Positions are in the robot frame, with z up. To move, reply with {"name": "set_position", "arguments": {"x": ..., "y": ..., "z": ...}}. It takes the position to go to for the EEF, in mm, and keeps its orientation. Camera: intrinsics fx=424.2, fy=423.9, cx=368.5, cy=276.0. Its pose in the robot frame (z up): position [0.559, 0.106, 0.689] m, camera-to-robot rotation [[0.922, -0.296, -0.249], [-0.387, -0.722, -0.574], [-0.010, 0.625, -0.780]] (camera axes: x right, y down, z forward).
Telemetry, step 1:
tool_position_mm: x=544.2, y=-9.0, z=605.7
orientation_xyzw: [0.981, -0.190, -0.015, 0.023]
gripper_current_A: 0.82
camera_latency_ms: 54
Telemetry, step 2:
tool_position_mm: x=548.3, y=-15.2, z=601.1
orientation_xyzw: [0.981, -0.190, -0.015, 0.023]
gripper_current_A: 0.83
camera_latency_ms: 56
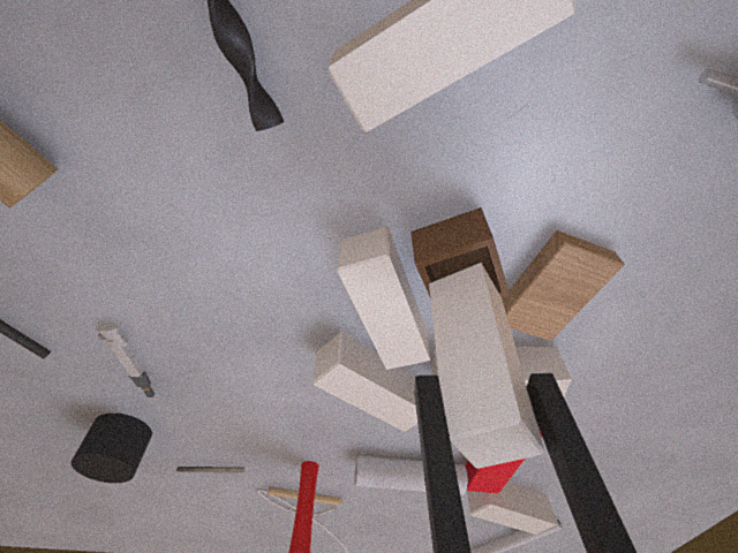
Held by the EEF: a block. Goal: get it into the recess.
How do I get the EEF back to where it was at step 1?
{"name": "set_position", "arguments": {"x": 544.2, "y": -9.0, "z": 605.7}}

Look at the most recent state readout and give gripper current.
0.83 A

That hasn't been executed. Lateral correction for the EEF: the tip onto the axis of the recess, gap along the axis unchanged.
{"name": "set_position", "arguments": {"x": 549.0, "y": -10.9, "z": 601.1}}

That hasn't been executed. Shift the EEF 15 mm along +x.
{"name": "set_position", "arguments": {"x": 563.3, "y": -15.2, "z": 601.1}}
